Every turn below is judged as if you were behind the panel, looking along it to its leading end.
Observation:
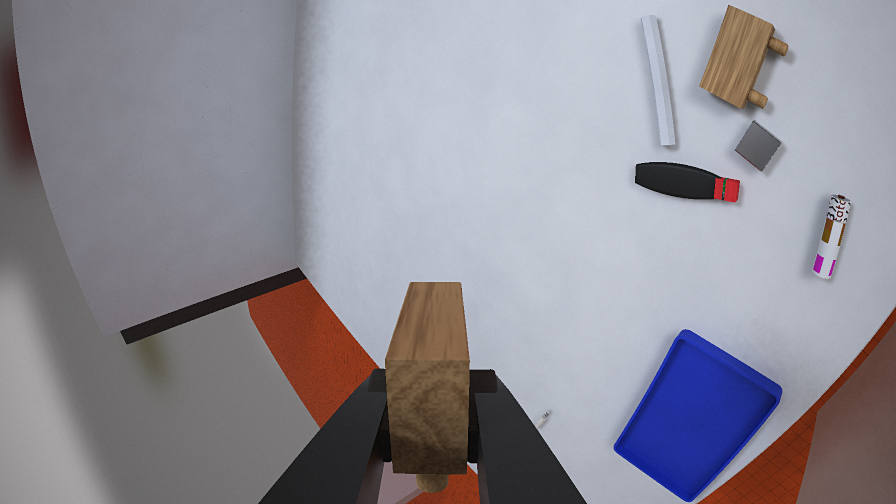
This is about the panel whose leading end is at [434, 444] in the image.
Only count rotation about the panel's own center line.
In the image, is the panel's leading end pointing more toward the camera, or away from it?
away
